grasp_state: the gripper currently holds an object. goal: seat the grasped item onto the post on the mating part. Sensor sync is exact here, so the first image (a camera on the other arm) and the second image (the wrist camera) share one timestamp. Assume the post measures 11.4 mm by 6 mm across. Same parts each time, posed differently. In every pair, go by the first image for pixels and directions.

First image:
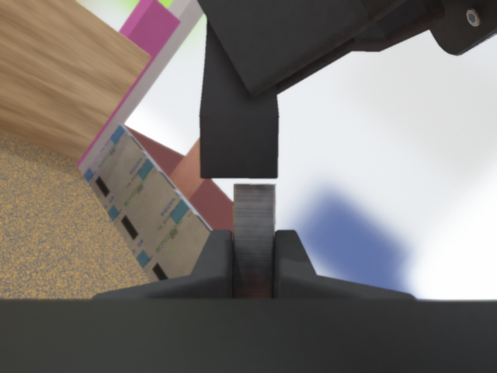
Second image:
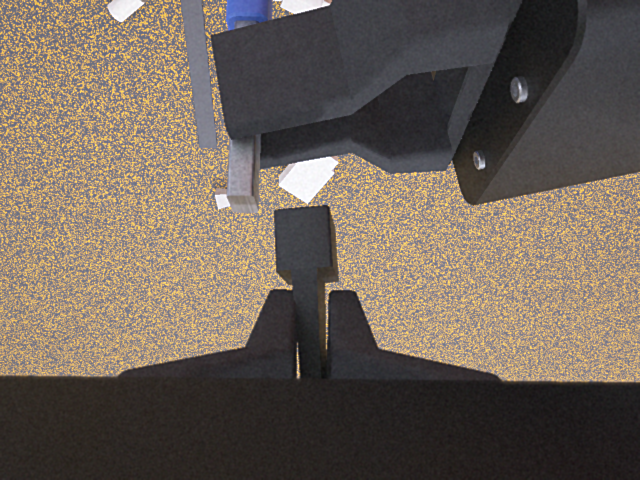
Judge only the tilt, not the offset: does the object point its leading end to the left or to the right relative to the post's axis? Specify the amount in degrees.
0 deg
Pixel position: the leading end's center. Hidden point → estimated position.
(239, 176)
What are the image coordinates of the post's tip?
(255, 183)
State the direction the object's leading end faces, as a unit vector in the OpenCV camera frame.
[-0.01, 0.99, 0.14]

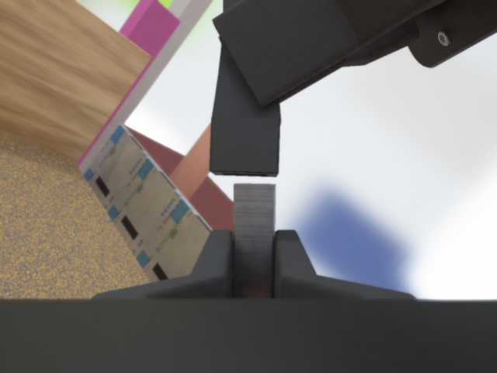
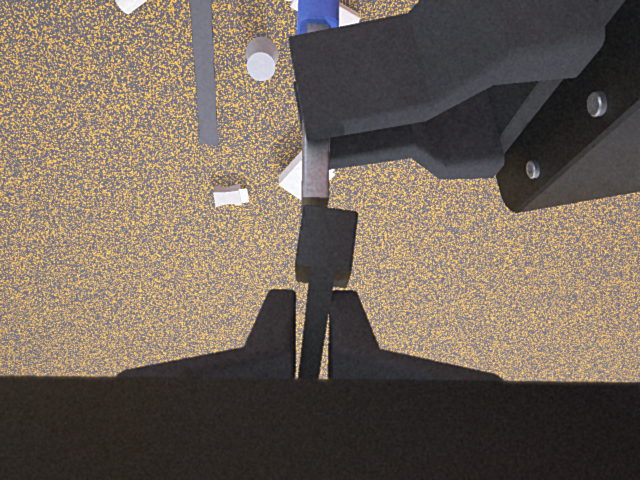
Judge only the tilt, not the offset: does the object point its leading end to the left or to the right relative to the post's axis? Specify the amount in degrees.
Left, 1 deg
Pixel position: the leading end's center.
(244, 174)
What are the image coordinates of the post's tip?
(255, 183)
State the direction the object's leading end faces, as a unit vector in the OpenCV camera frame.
[-0.03, 1.00, -0.03]

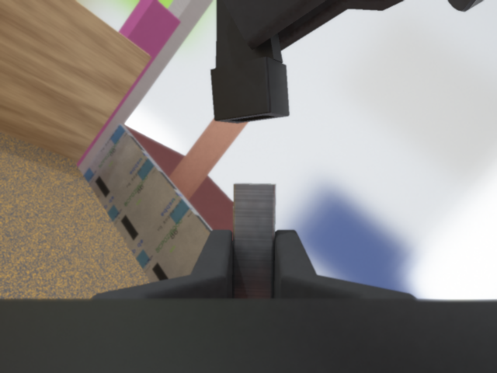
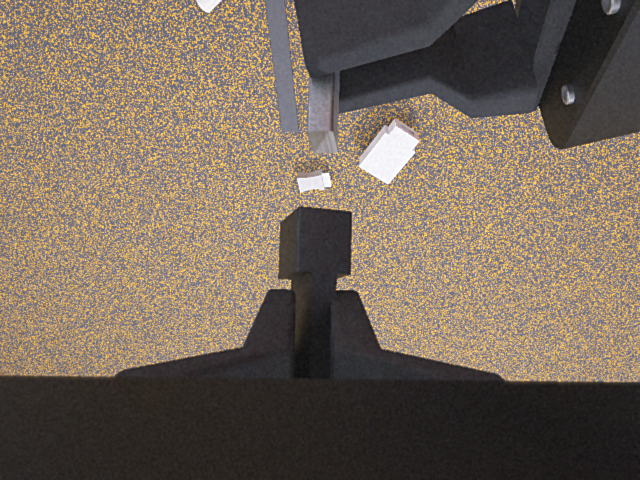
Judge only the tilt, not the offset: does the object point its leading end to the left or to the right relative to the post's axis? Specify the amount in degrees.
Right, 5 deg
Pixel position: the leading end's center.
(252, 118)
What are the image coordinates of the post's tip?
(255, 183)
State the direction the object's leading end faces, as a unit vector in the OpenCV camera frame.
[0.07, 0.99, 0.07]

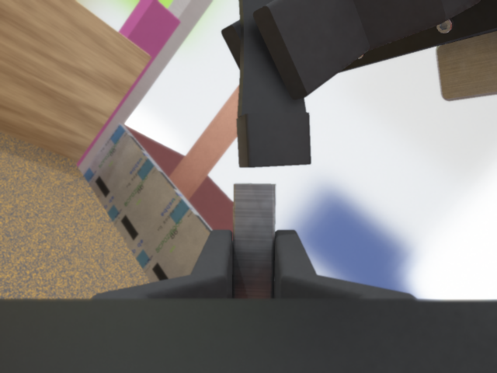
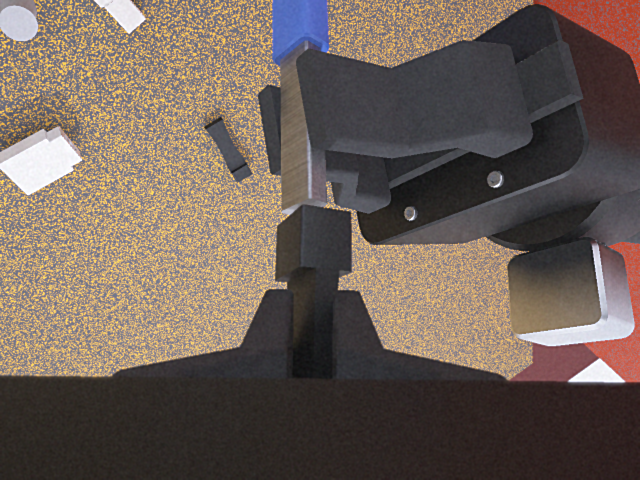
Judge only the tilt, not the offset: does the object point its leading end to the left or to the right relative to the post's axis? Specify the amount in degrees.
Right, 4 deg
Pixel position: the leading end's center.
(274, 166)
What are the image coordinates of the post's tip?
(255, 183)
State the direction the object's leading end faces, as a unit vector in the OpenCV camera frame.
[0.05, 1.00, 0.08]

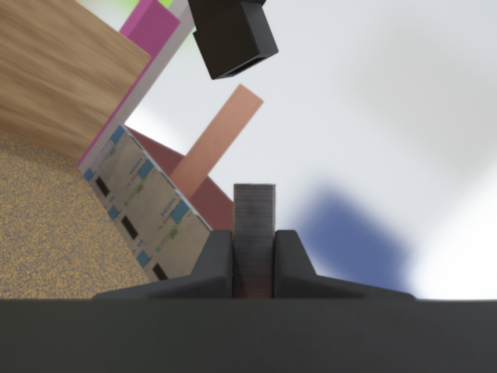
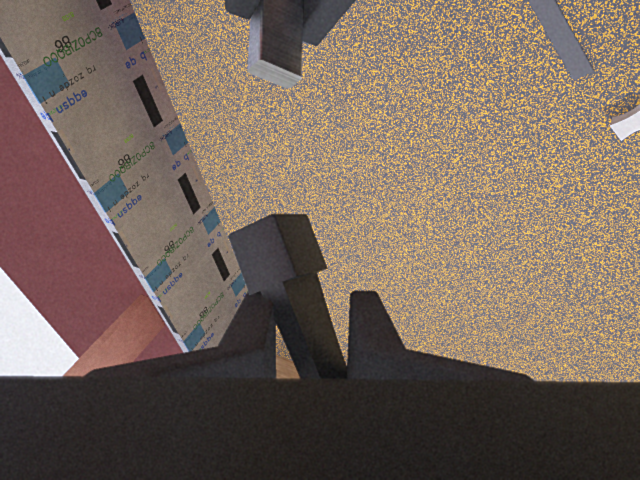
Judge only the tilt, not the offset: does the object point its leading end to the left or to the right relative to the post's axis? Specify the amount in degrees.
Right, 23 deg
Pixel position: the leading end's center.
(245, 66)
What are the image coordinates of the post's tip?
(255, 183)
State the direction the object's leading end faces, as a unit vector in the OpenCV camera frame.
[0.38, 0.91, 0.14]
